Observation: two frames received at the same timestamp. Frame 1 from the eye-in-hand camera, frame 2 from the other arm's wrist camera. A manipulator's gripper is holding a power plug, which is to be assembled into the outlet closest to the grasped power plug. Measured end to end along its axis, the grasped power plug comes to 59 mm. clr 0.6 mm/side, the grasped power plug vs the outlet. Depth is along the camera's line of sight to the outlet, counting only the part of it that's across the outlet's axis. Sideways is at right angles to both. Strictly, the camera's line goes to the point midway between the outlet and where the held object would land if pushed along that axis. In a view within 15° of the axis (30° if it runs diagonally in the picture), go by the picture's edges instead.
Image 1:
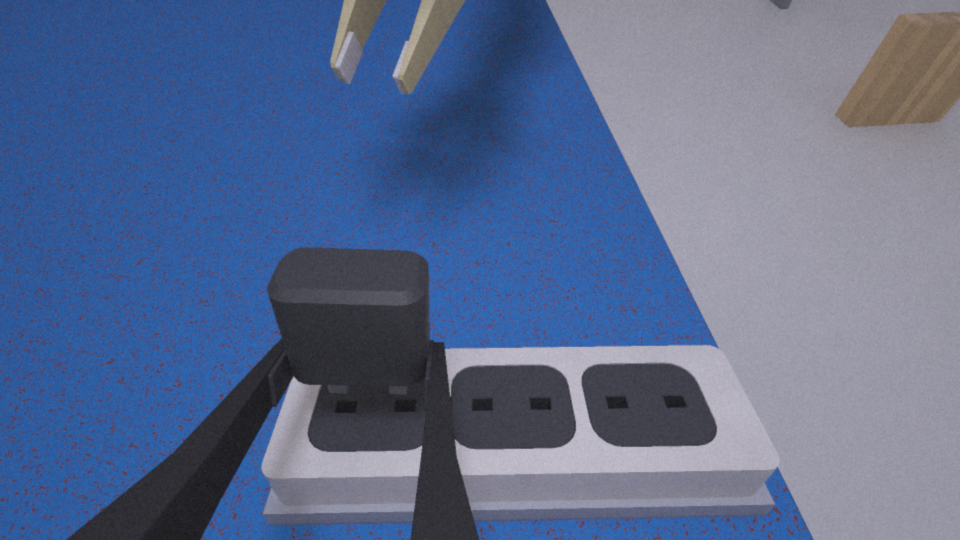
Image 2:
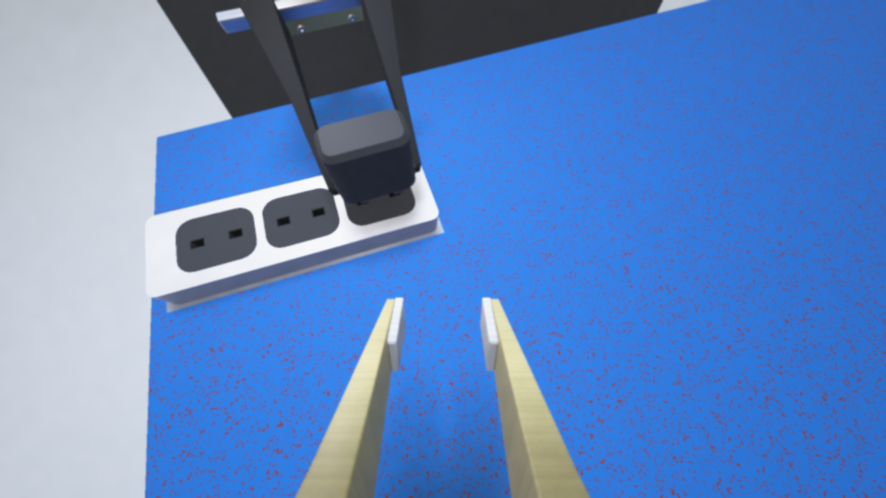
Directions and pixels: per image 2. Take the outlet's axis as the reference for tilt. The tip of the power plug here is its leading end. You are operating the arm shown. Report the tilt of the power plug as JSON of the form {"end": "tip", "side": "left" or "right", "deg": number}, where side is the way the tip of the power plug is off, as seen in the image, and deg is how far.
{"end": "tip", "side": "right", "deg": 3}
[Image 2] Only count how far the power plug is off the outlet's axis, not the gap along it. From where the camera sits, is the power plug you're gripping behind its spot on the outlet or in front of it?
In front
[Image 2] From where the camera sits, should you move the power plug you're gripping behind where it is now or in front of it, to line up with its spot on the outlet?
Behind
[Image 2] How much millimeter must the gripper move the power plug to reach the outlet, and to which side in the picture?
2 mm to the left
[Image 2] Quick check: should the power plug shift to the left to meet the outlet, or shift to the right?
It should shift to the left.
